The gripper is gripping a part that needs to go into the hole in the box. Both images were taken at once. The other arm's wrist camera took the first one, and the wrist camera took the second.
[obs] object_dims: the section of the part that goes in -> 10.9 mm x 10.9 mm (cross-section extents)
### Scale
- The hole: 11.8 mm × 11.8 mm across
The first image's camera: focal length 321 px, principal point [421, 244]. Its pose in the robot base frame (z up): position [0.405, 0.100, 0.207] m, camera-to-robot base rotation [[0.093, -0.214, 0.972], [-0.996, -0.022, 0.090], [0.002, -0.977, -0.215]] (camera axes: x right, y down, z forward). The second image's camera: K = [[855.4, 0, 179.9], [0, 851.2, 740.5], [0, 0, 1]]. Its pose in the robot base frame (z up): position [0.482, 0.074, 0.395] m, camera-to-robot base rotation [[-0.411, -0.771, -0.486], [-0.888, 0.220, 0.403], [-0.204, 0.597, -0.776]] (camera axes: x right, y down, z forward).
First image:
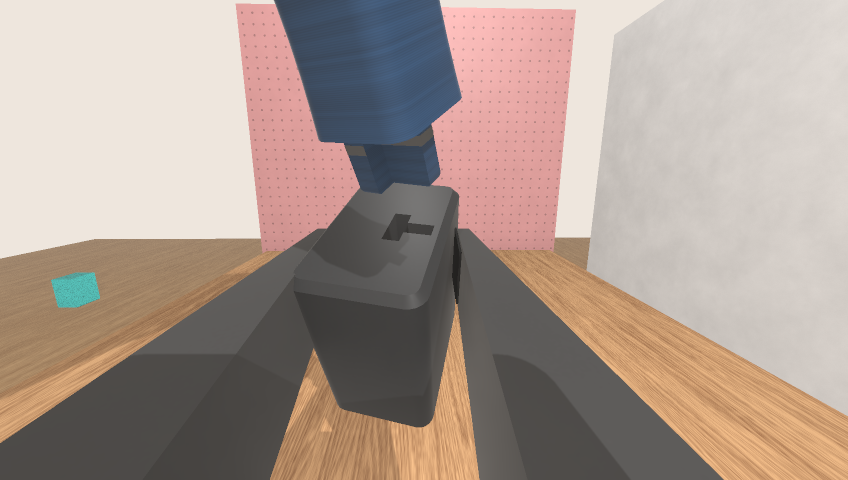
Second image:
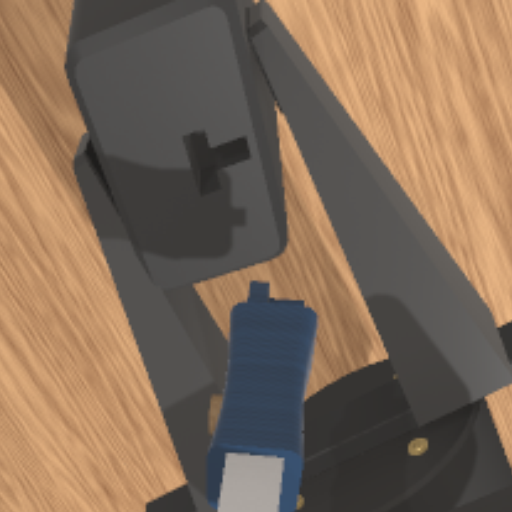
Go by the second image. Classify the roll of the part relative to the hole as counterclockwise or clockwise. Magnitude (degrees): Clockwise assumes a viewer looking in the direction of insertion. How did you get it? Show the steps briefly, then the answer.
Across its tip, its midline runs from [250, 303] to [302, 307]
Matched to the hole, that would run from [251, 310] to [302, 300]
So it's rolled about 17° clockwise
So: 17° clockwise
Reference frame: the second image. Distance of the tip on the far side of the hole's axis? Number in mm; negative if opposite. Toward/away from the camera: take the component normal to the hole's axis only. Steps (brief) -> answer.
The second image: tip at [276, 305], hole at [219, 157]
The first image: tip at [407, 178], hole at [410, 228]
Let g be the gap along the axis, d the offset away from the second image's camera, and s the offset to the right in the second image
s ≈ 9.5 mm
In the second image it looks 25.3 mm out along the axis: 0.45 g + 0.89 d - 0.05 s = 25.3
In the first image it looks 8.1 mm out along the axis: 0.82 g - 0.5 d - 0.28 s = 8.1
Solving: g = 23.5 mm, d = 17.1 mm
So: 17.1
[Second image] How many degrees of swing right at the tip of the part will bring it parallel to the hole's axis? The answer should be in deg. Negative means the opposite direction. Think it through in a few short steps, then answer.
Tip at [276, 305]
30 mm back along its center line: [261, 420]
If it were straight, that would be at [284, 408]
The difference has a component of 24.0 px left
At about 5.48 px/mm, that's 24.0 / 5.48 = 4.4 mm
Its back end leans asin(4.4 / 30) = 8° that way, so its tip points right
So: -8
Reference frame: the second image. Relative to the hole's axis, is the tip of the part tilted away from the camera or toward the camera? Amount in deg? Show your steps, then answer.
If it were straight, the part would be seen about 34° from end-on
It's seen about 40° from end-on
Its back end leans 40 - 34 = 6° away from the camera, so its tip points toward the camera
So: 6° toward
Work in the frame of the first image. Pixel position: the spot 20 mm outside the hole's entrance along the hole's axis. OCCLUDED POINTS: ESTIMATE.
[404, 153]
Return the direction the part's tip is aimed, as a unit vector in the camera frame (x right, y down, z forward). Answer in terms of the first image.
[0.21, 0.76, 0.62]
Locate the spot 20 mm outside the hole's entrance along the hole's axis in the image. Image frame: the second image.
[221, 215]
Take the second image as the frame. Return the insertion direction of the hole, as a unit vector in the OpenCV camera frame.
[0.00, -0.87, 0.49]
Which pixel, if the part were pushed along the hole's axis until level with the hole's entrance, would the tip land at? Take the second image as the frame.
[271, 236]
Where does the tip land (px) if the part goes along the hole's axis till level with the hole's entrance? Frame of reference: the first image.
[414, 281]
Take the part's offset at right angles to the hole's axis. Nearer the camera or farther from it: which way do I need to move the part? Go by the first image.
Farther from it.
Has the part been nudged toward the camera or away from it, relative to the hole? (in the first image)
Toward it
